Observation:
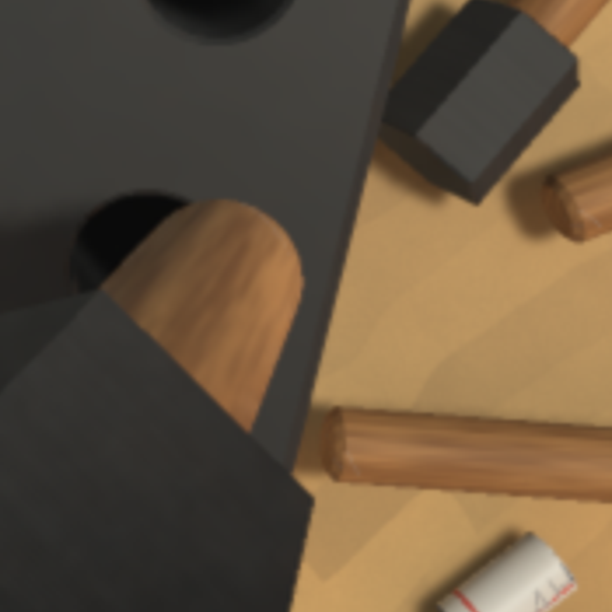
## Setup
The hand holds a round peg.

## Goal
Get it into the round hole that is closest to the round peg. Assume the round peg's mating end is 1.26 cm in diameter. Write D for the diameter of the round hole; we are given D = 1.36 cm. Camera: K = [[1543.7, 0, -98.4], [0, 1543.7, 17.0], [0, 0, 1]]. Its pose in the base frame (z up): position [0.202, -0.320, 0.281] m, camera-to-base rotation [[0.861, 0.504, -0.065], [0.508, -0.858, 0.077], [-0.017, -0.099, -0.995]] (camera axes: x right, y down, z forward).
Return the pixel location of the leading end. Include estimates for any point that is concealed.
[224, 273]

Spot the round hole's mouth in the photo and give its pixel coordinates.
[147, 270]

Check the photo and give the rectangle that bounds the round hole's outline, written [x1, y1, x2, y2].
[70, 195, 225, 343]

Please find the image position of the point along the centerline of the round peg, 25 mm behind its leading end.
[175, 348]

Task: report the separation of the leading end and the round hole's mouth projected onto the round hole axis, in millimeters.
9.4 mm

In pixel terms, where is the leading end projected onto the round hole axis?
[156, 305]

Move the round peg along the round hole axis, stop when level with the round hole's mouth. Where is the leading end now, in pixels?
[210, 239]

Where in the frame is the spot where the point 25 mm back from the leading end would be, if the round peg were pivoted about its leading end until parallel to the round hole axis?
[273, 393]

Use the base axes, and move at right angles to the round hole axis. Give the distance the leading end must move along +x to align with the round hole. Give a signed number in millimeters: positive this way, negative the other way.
-3.3

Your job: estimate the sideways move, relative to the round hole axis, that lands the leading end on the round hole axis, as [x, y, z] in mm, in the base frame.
[-3.3, -5.0, -1.0]

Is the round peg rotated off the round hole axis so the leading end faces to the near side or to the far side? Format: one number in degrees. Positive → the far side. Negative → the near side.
10.4

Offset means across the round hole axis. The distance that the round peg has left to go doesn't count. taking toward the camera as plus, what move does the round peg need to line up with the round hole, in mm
-1.0 mm

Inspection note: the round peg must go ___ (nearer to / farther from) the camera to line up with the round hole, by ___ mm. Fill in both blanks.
Farther from, 1.0 mm

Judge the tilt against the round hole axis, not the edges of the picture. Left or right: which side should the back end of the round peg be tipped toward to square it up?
Right

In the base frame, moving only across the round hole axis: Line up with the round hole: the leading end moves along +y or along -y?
-y

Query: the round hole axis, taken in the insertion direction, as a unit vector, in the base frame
[-0.07, 0.24, -0.97]

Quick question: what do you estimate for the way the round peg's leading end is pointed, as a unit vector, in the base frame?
[0.20, 0.28, -0.94]
